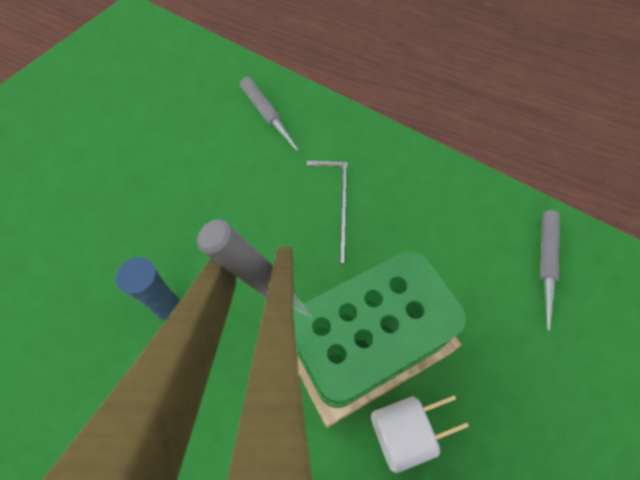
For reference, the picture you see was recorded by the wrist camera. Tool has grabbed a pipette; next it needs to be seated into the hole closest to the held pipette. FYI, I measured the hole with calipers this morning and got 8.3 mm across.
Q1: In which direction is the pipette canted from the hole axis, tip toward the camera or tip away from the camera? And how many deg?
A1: 0°
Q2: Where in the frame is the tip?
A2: (311, 316)
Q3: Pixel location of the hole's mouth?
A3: (321, 326)
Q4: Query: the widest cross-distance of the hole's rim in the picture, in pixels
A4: 19
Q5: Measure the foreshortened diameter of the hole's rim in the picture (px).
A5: 19
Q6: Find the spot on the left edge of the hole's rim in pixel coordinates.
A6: (311, 326)
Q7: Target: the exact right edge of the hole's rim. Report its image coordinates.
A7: (331, 326)
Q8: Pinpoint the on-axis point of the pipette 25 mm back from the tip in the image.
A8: (287, 297)
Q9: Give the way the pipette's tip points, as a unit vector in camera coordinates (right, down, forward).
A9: [0.31, 0.43, 0.85]
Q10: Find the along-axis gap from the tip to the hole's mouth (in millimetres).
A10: 14.1
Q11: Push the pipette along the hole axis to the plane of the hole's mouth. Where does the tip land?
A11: (312, 326)
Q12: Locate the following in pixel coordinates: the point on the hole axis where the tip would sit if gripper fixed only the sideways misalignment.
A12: (321, 316)
